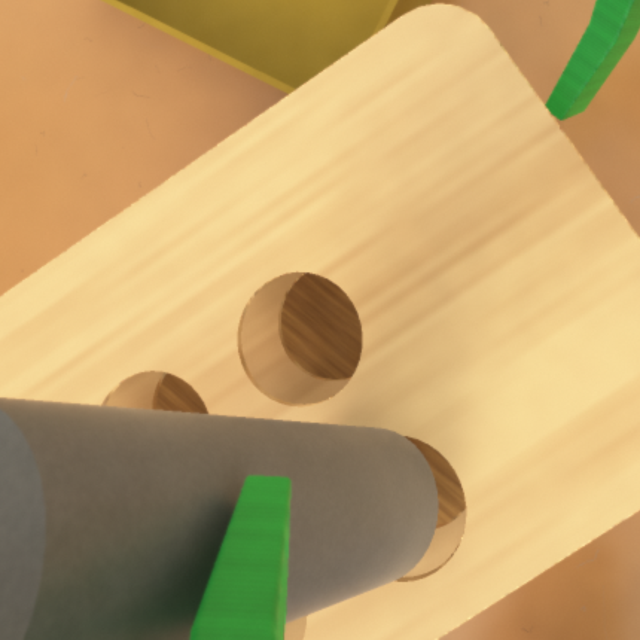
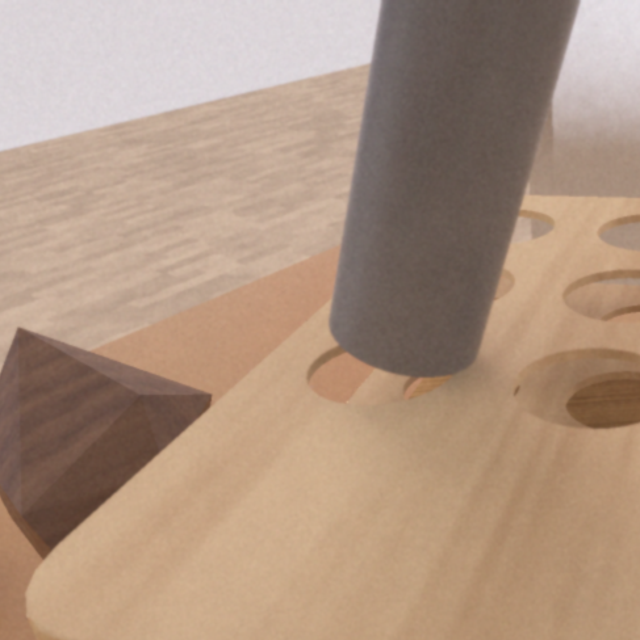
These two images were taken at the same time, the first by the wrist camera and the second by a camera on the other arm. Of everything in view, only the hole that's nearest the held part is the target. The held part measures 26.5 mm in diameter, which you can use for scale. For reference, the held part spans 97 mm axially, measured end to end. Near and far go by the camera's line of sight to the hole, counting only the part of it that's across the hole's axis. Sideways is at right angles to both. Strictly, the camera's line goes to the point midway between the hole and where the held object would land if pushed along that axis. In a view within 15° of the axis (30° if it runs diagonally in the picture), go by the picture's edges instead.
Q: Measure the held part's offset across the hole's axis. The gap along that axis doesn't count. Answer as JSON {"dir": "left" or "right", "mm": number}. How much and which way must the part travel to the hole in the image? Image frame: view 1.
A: {"dir": "right", "mm": 4.7}
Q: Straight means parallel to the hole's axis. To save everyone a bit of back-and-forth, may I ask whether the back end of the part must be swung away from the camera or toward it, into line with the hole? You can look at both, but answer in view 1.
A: Away
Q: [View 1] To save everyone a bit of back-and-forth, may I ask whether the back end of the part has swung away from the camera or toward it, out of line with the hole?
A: Toward
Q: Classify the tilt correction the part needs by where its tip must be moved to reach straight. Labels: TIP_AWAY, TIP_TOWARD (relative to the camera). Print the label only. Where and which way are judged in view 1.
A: TIP_TOWARD
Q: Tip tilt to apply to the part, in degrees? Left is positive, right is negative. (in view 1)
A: +17°
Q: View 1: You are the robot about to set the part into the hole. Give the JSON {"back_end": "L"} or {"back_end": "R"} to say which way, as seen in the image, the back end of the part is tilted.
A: {"back_end": "L"}
